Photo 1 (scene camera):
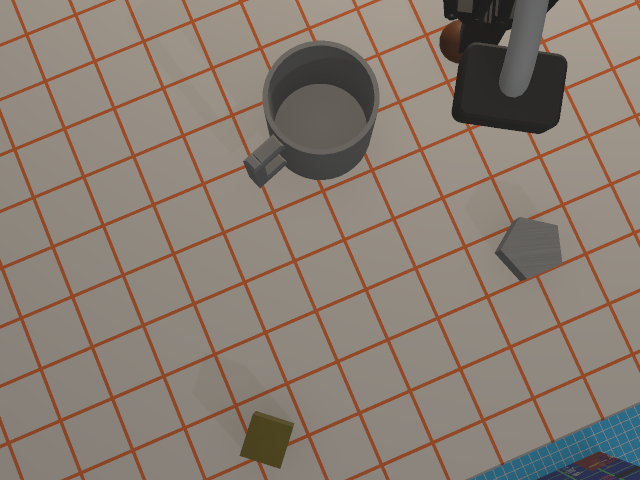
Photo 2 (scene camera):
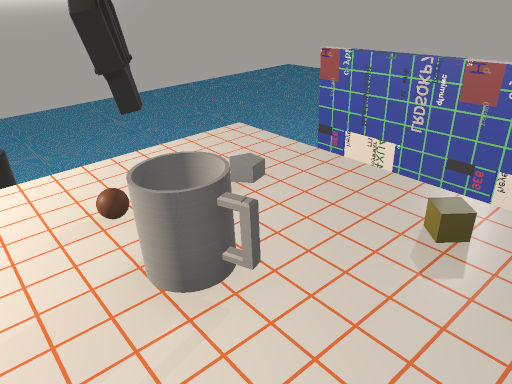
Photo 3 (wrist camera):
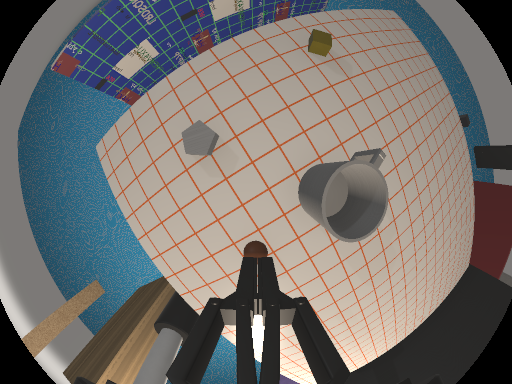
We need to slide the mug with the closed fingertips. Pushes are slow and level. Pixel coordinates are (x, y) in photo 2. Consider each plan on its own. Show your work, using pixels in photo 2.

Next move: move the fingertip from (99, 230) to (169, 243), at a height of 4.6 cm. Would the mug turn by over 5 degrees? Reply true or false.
Center of mass: (192, 227)
Looking along the push, its line passes 3.7 cm right of the center of mass.
Pushing on the right turns it counterclockwise.
Answer: true

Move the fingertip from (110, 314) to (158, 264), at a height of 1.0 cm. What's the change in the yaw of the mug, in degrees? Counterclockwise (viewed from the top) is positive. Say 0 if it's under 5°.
Center of mass: (192, 227)
Looking along the push, its line passes 2.4 cm left of the center of mass.
Pushing on the left turns it clockwise.
Answer: -26

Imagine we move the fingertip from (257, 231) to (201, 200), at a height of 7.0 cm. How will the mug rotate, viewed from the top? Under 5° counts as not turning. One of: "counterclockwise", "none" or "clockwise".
Center of mass: (192, 227)
Looking along the push, its line passes 0.1 cm left of the center of mass.
That leaves almost no lever to turn it.
Answer: none

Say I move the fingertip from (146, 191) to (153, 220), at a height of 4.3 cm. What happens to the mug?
Center of mass: (192, 227)
Looking along the push, its line passes 2.9 cm right of the center of mass.
Pushing on the right turns it counterclockwise.
Answer: It slides, and turns counterclockwise by about 35° (seen from above).
